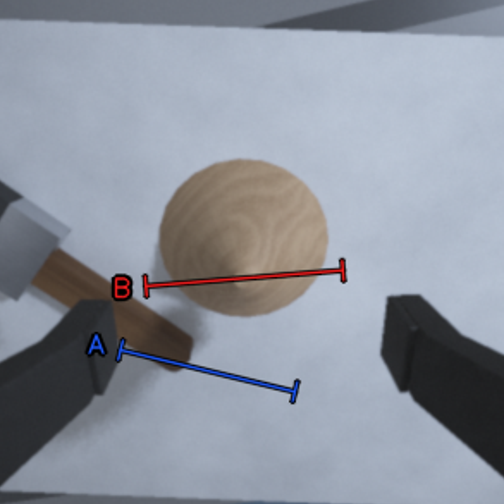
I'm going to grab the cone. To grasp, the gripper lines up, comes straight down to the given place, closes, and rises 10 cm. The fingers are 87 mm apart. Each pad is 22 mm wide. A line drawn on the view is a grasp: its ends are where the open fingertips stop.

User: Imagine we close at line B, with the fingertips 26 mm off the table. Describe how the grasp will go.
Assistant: It slips out of the fingers as they lift.
